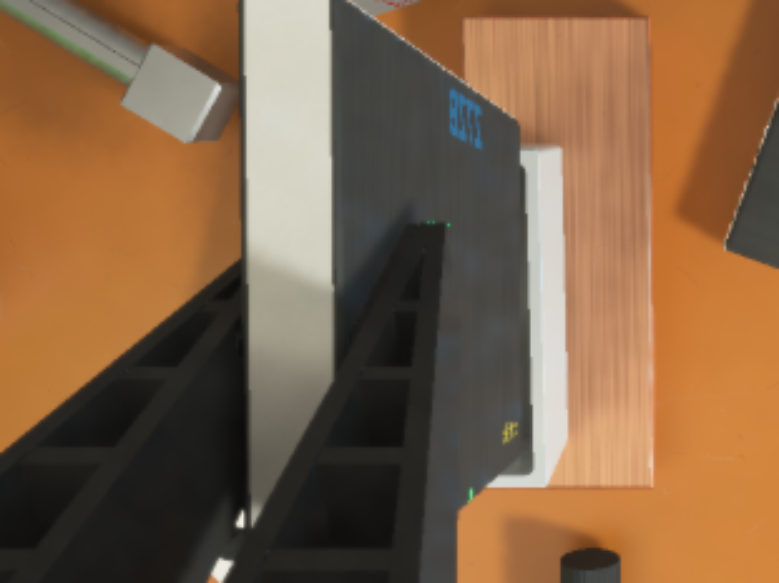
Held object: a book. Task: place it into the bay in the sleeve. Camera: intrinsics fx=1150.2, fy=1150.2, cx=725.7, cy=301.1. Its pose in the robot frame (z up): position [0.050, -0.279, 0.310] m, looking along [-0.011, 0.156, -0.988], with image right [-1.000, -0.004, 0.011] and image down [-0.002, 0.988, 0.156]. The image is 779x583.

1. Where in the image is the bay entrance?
(502, 322)
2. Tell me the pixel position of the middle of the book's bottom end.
(493, 289)
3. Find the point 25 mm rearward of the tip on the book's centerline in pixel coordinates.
(466, 292)
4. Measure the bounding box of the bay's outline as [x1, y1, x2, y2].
[469, 162, 533, 475]
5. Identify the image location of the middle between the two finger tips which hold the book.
(375, 278)
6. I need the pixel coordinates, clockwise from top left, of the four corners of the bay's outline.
(469, 162), (525, 162), (533, 475), (480, 475)
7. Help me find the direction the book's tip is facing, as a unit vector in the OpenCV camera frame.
[0.00, -0.03, 1.00]
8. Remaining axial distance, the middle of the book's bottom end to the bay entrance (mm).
Hard to tell when looking along the axis: about 3 to 31 mm. A look from the side would settle it.
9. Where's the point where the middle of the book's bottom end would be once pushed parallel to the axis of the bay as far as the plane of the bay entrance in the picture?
(510, 276)
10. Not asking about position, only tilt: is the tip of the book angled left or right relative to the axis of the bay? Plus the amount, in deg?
1° right
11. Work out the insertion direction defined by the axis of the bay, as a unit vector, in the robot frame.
[0.00, 0.00, -1.00]
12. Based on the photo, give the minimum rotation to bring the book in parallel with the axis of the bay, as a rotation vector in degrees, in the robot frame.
[-7, -1, 0]
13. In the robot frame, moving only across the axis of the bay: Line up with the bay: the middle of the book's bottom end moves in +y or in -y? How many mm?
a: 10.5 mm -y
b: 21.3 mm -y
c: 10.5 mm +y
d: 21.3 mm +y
c
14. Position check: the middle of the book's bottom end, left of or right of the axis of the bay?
right
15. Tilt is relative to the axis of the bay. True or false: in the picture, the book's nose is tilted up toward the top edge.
False
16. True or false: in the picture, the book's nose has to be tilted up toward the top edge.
True
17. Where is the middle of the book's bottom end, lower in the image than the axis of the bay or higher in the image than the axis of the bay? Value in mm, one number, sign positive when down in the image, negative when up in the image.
-10.5
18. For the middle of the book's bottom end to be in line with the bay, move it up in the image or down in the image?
down
